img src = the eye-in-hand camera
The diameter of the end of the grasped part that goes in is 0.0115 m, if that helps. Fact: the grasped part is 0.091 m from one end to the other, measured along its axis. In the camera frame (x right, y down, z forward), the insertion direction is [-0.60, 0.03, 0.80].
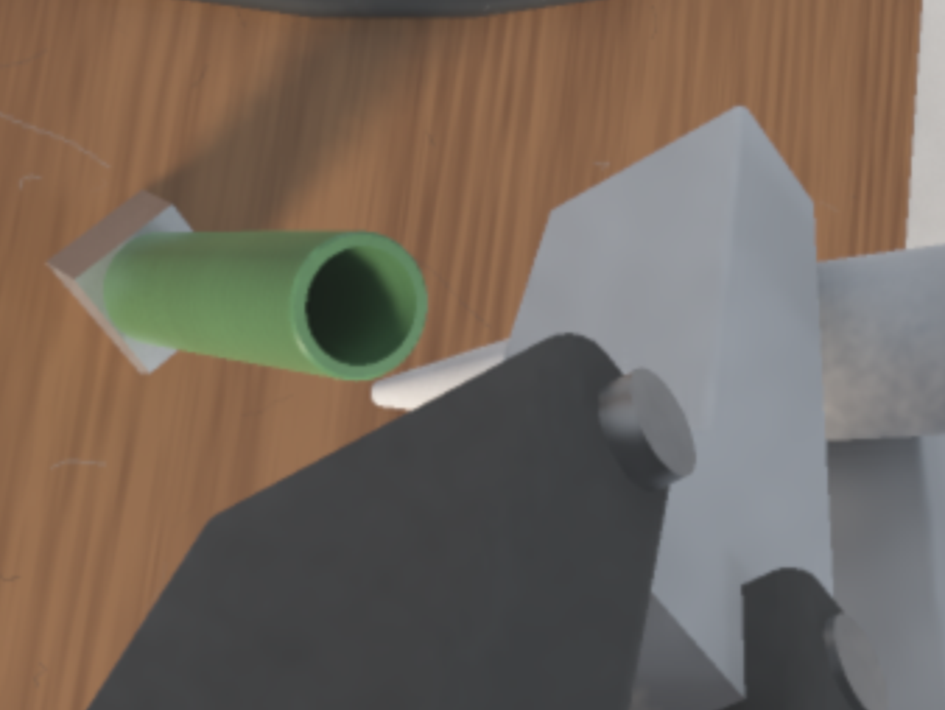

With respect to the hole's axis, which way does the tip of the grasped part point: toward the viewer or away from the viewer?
Toward

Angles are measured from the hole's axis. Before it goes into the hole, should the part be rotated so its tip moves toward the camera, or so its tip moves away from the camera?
It should be rotated so its tip moves away from the camera.
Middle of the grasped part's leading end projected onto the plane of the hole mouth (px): (273, 372)
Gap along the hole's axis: 25.7 mm
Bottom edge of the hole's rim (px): (352, 365)
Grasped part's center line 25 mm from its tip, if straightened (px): (521, 419)
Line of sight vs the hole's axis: 25°
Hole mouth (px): (362, 305)
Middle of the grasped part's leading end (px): (381, 393)
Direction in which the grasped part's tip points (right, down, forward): [-0.74, 0.15, 0.66]
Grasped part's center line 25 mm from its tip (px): (568, 375)

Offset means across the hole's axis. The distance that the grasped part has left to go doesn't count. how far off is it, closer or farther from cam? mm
closer, 8.7 mm

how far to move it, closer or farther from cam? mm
farther, 8.7 mm
